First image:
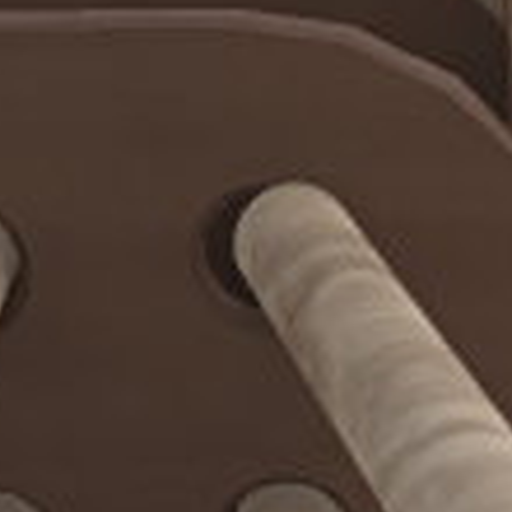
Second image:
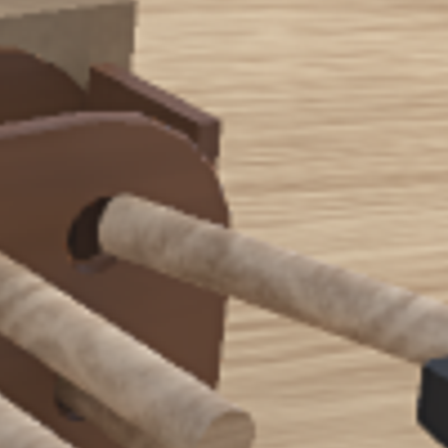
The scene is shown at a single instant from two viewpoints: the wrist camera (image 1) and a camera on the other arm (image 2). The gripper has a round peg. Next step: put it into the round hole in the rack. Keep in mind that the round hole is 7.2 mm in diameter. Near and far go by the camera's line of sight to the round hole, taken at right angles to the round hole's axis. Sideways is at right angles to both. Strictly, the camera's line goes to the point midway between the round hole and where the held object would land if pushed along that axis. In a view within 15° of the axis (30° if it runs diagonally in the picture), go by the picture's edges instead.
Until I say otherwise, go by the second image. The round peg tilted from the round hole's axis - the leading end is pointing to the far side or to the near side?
near side
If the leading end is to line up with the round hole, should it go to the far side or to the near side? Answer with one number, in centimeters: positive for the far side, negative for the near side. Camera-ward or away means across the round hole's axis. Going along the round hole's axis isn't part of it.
-0.04
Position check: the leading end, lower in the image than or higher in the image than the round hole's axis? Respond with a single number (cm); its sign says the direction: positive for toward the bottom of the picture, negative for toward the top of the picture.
-0.20
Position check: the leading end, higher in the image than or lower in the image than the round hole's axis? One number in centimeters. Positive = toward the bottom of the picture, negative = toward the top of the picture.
-0.20
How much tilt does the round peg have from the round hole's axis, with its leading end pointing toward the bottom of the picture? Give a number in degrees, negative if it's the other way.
9
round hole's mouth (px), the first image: (268, 262)
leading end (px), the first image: (293, 242)
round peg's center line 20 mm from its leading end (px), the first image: (379, 370)
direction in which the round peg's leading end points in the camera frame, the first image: [-0.30, -0.47, 0.83]
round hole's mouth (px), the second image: (100, 235)
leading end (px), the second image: (118, 223)
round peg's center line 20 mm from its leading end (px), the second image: (276, 279)
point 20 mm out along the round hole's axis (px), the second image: (221, 309)
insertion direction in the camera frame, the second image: [-0.66, -0.37, 0.66]
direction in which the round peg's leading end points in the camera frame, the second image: [-0.83, -0.28, 0.49]
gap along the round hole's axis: 0.09 cm
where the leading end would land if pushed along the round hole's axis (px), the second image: (113, 220)
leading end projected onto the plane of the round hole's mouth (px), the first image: (294, 236)
